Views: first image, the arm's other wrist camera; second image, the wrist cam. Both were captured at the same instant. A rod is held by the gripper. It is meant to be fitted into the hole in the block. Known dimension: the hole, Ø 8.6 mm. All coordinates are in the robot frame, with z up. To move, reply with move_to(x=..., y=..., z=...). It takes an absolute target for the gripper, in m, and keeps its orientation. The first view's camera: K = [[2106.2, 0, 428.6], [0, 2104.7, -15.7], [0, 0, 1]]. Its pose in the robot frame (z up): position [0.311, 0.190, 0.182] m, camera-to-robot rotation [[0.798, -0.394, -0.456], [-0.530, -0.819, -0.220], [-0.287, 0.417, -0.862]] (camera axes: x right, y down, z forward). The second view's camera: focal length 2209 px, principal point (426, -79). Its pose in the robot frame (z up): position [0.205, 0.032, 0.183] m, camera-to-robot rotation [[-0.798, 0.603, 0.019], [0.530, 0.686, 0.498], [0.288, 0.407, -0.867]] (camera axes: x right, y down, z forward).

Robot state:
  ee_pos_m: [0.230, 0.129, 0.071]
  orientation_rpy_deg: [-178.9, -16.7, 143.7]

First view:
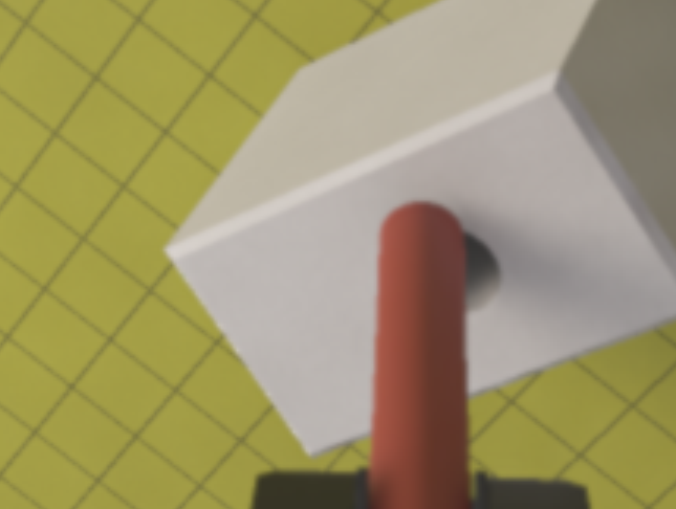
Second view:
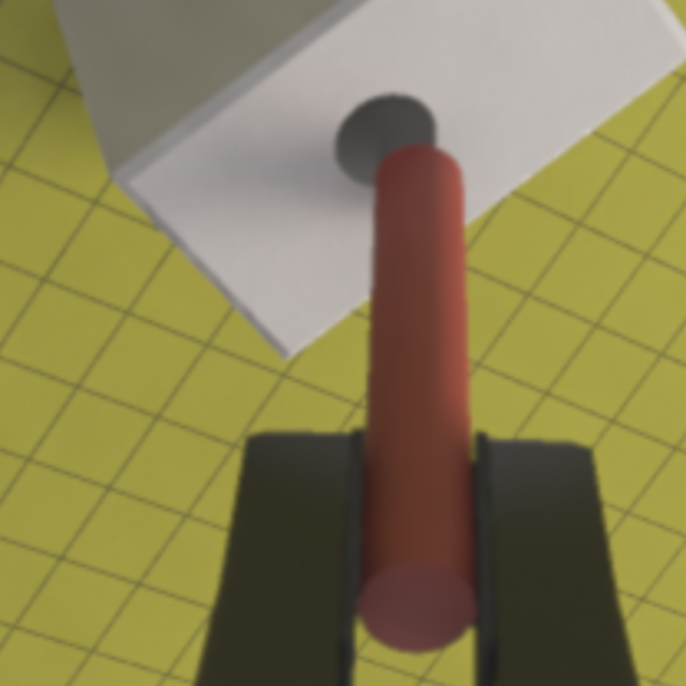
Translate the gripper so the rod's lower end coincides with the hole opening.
move_to(x=0.230, y=0.125, z=0.070)
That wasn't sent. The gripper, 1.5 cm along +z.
move_to(x=0.230, y=0.129, z=0.086)
